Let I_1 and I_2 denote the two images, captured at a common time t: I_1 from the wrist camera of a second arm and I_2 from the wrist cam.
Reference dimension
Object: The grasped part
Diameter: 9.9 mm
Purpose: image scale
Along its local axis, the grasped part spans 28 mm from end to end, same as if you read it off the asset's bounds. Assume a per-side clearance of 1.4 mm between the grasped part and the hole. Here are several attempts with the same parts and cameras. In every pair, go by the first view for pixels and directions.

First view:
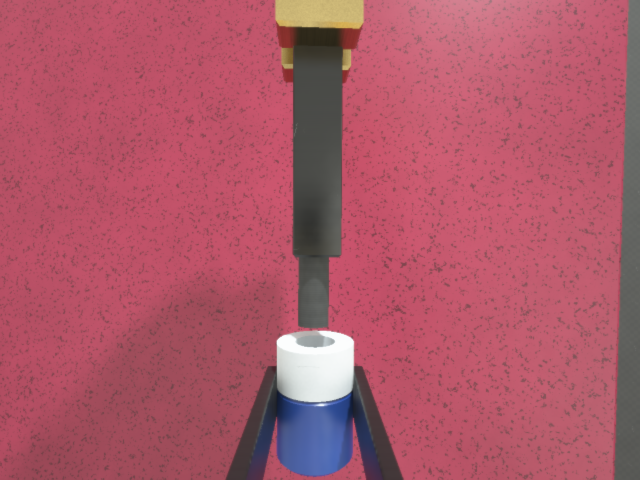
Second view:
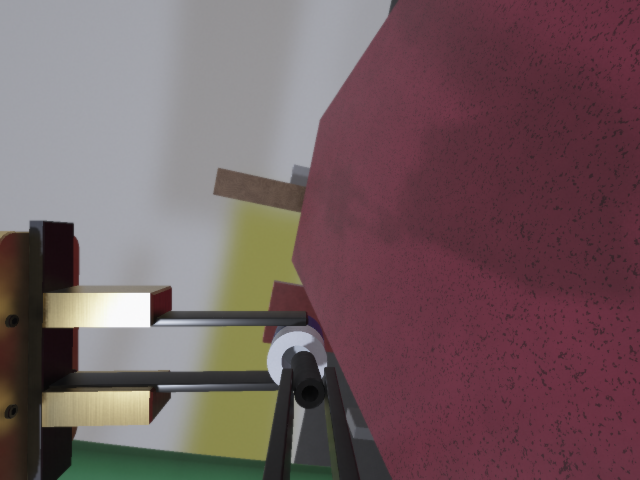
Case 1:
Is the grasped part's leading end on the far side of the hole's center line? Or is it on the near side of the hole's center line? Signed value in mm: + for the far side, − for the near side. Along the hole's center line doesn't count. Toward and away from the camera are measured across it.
+2.5
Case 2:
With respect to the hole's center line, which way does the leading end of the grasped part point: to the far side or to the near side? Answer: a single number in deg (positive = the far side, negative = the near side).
-5
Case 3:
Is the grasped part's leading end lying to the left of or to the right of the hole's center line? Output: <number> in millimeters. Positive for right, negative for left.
-0.7
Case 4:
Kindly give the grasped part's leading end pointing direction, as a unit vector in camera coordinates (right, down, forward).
[-0.01, 1.00, -0.05]

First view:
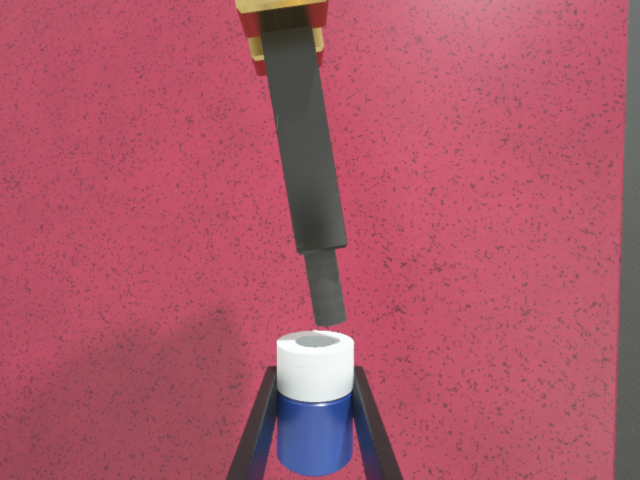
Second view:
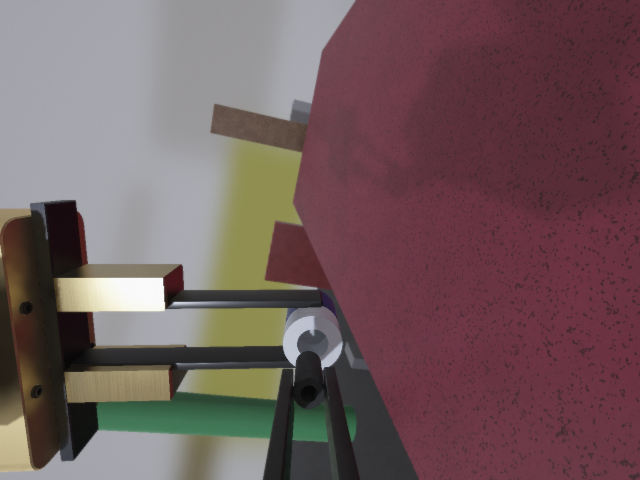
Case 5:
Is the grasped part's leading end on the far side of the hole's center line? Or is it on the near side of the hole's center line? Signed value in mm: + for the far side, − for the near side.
-1.7
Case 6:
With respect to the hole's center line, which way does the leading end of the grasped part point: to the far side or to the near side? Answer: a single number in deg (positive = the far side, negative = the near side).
0
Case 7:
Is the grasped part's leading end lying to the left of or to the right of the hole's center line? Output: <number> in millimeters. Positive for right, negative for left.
+4.9
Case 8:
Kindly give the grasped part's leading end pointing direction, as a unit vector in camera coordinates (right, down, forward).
[0.16, 0.99, 0.03]

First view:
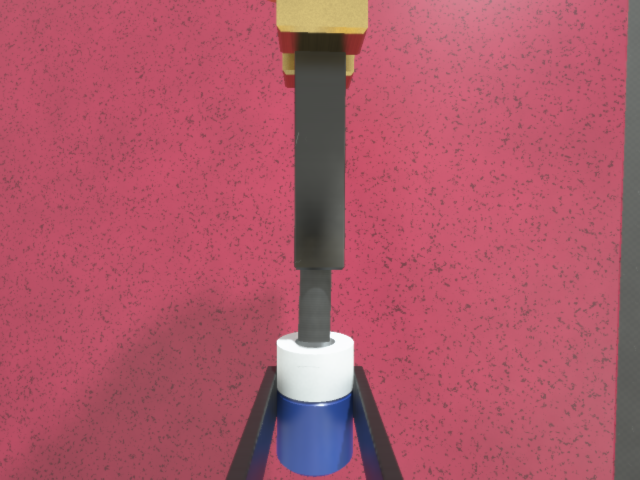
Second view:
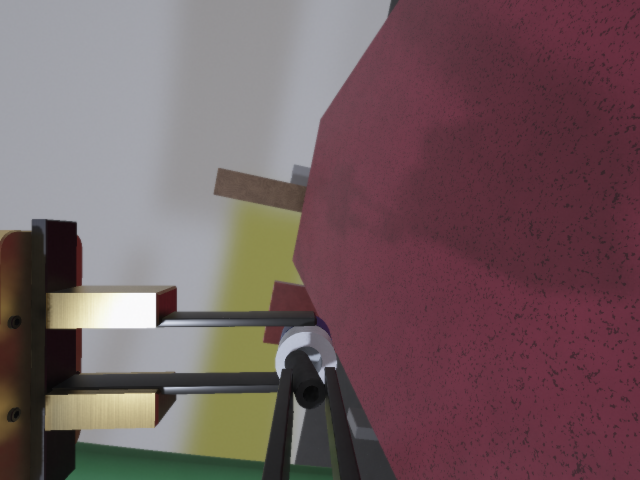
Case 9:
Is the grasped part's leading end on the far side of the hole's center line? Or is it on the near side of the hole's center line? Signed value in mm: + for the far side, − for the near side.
-3.5
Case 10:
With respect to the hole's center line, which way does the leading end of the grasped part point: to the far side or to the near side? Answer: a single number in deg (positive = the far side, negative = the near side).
-11
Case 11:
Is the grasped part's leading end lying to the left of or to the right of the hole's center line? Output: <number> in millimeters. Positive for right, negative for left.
-0.4
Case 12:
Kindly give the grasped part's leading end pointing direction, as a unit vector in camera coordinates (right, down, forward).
[-0.03, 0.99, -0.16]

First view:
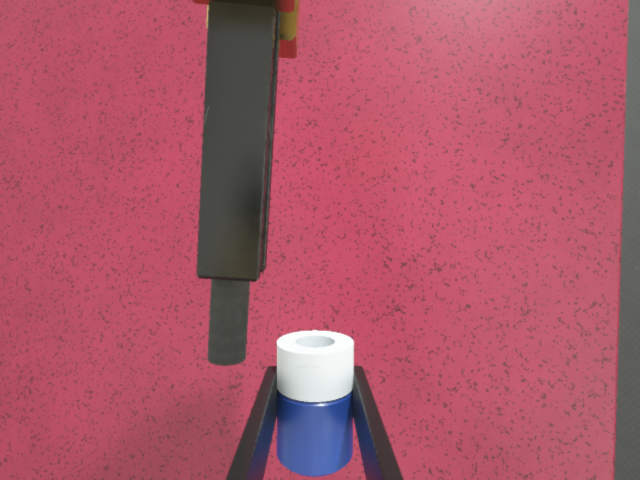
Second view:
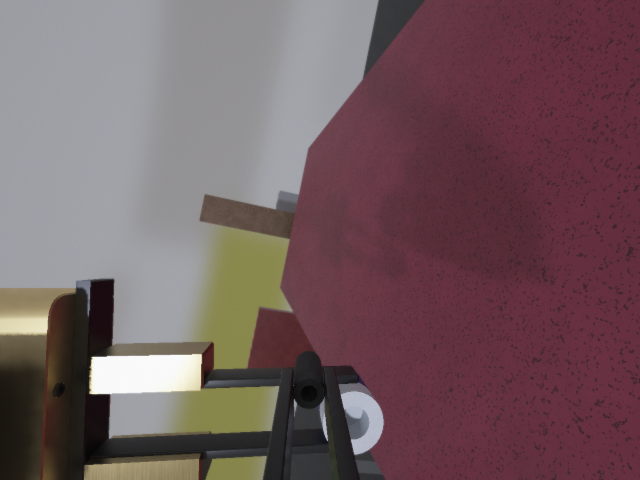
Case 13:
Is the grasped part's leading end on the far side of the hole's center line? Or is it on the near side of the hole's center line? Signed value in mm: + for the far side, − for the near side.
-15.1
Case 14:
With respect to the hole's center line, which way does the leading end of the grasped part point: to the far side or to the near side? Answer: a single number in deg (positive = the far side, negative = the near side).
+3
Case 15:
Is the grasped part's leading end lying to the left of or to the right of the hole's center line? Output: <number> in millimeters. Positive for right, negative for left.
-25.2
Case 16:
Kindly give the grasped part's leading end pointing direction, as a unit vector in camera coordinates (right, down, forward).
[-0.07, 0.99, 0.08]

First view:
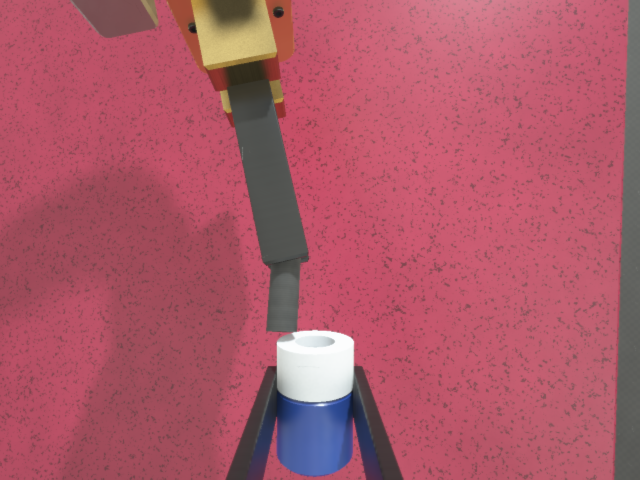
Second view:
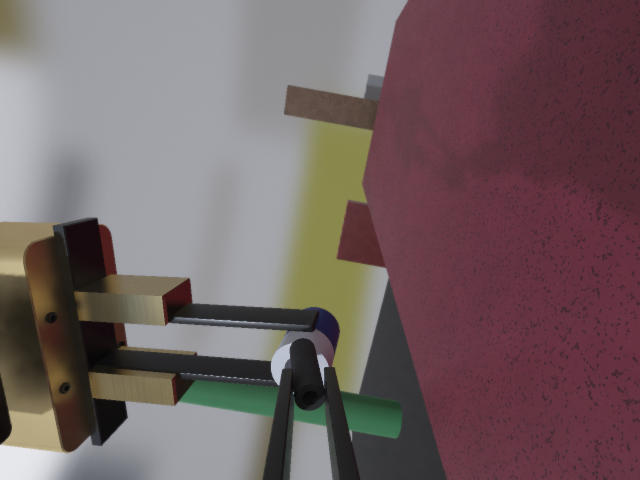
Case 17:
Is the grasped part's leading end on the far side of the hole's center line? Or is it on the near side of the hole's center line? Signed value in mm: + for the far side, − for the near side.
+2.3
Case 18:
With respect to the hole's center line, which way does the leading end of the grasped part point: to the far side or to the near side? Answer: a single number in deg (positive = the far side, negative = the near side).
-18
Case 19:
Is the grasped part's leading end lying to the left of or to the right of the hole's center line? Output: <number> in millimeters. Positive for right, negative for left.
-10.7
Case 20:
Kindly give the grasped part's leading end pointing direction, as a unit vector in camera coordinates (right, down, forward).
[-0.04, 0.96, -0.28]

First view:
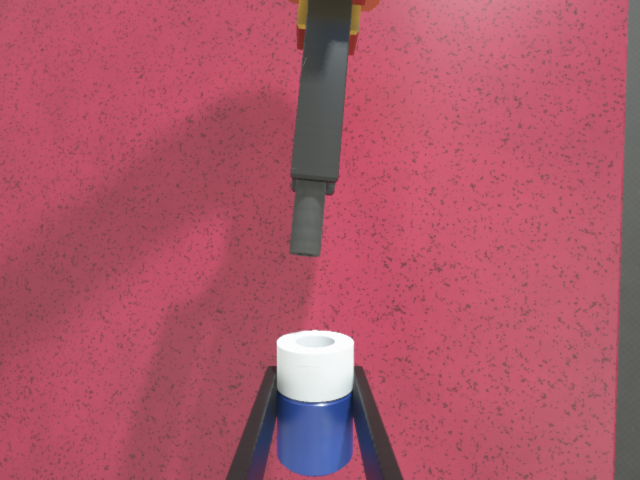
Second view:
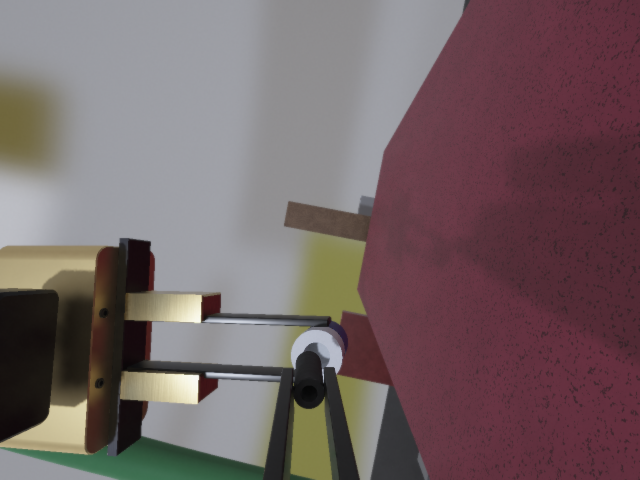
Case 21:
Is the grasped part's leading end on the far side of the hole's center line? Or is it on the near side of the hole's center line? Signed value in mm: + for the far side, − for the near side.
+1.4
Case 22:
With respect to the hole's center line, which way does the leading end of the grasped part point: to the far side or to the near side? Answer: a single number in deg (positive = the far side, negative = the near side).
-11
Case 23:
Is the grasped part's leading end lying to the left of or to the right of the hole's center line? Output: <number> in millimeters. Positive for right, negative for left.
-3.5
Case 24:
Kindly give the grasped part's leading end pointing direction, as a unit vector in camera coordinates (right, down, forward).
[-0.09, 0.98, -0.17]
